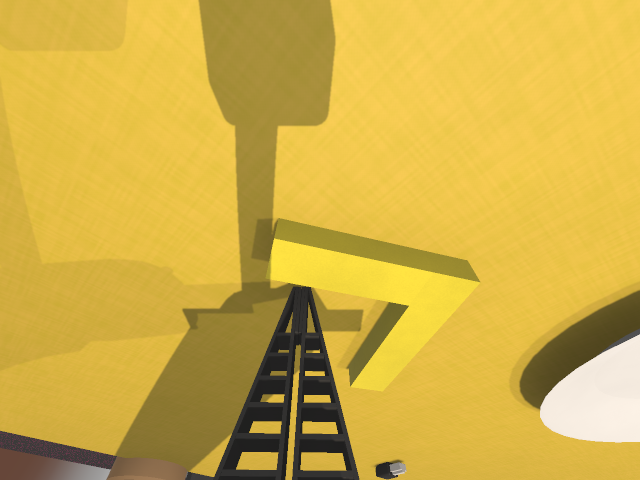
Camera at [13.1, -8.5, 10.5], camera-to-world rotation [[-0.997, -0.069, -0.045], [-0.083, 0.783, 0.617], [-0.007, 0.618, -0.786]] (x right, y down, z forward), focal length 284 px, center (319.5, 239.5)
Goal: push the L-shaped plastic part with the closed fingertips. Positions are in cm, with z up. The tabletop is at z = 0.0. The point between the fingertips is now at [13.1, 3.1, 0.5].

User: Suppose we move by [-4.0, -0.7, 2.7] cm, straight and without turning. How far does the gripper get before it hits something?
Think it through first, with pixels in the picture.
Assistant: Path of the gripper's tip: [302, 293] to [389, 335]
Height above the table: 0.5 cm to 3.1 cm
Nothing is in the way.
Answer: All the way
